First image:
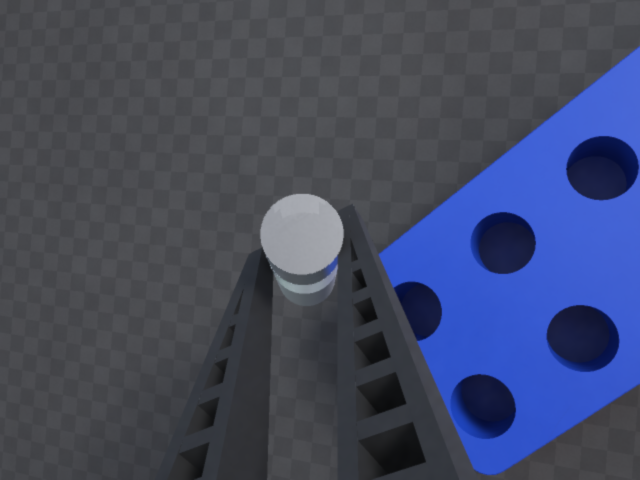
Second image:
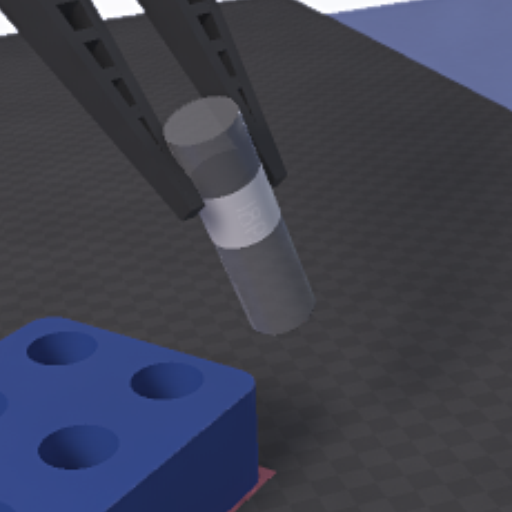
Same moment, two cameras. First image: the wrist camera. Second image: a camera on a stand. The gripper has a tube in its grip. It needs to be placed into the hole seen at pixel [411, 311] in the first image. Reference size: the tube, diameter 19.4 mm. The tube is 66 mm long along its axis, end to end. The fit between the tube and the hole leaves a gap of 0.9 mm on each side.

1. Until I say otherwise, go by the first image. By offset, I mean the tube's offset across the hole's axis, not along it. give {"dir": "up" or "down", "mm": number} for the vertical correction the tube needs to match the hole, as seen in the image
{"dir": "down", "mm": 11}

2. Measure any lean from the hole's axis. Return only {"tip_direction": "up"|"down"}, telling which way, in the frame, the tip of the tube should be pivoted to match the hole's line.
{"tip_direction": "up"}

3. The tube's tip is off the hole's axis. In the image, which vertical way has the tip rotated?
Down

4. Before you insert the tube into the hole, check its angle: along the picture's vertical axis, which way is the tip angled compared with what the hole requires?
Down

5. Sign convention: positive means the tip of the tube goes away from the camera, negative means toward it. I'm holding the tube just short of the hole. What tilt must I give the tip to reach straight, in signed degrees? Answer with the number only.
-21.0

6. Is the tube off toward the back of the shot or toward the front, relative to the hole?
Toward the back

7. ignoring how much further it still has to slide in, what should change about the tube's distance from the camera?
make it closer
